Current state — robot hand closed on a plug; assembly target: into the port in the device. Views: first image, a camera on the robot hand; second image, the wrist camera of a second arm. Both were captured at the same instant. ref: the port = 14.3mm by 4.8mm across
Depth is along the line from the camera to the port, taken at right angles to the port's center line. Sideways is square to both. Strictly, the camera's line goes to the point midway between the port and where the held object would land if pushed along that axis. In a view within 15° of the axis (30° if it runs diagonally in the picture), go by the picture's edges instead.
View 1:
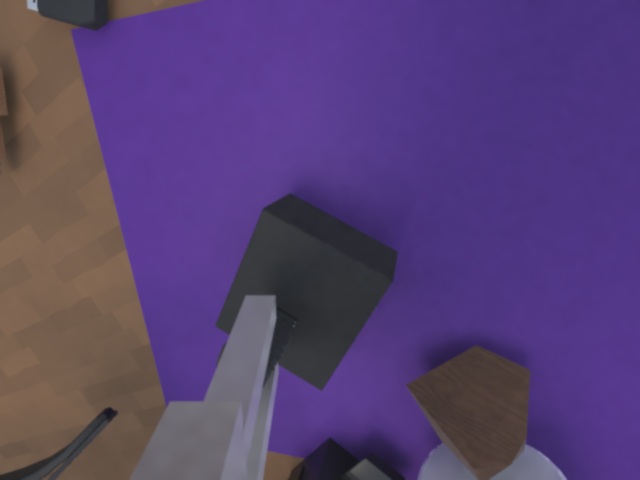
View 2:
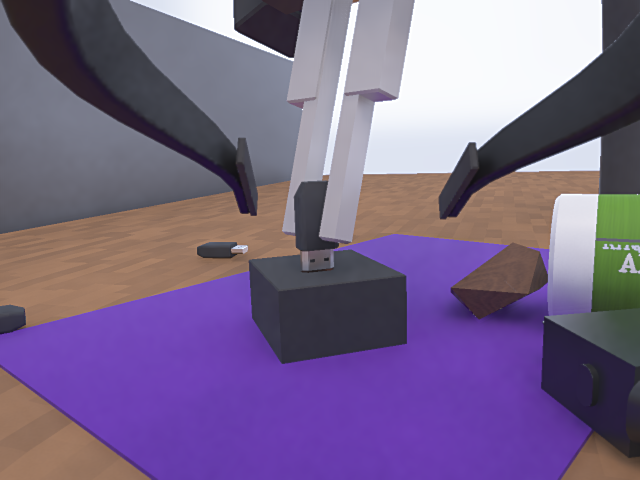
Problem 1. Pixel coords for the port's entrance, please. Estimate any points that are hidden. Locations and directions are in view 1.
[280, 314]
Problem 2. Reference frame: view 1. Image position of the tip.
[279, 315]
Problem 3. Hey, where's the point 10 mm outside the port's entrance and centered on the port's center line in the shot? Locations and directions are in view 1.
[270, 328]
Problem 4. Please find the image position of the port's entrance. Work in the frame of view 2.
[317, 270]
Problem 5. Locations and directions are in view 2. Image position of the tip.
[318, 268]
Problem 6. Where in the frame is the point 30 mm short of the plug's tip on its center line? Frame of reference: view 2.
[315, 198]
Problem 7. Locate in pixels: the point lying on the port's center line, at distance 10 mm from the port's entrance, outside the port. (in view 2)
[317, 247]
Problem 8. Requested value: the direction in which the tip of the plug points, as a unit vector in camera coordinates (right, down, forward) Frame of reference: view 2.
[0.03, 0.98, 0.17]
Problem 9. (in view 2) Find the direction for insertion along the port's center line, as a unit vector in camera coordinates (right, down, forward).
[0.03, 0.98, 0.17]
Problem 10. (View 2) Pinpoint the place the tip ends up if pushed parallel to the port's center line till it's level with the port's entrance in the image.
[318, 270]
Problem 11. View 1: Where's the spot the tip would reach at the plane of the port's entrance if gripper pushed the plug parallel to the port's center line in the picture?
[280, 314]
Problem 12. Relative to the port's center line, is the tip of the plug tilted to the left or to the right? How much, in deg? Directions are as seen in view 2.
Left, 0.1 degrees
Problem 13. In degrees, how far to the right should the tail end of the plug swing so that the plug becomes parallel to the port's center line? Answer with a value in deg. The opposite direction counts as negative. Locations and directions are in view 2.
-0.1
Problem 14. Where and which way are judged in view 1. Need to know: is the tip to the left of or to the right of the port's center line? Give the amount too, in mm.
0 mm
